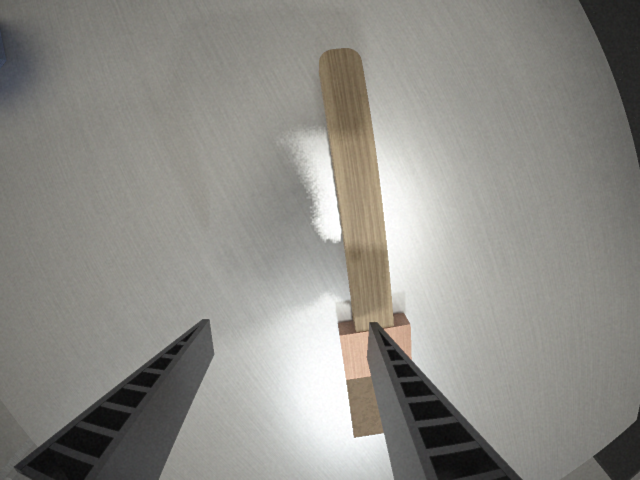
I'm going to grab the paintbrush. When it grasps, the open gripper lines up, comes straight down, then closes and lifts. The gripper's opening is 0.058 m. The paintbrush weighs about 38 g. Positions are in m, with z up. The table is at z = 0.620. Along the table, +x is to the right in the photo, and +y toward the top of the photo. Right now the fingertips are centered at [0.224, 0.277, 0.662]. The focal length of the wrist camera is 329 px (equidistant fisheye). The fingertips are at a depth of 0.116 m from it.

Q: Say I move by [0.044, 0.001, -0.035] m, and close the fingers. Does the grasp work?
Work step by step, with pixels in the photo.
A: Open fingertips: [327, 301] and [446, 298]
Their height above the table: 0.007 m
Way in: clear.
The fingers overlap it by 0.005 m from their tips.
Width at the pads: 0.019 m
Once gripped, the pads press on it head-on.
Weight: about 38 g
Center of mass: [370, 300], 0.001 m horizontally from the middle of where it's gripped
The pads can hold that.
Answer: Yes
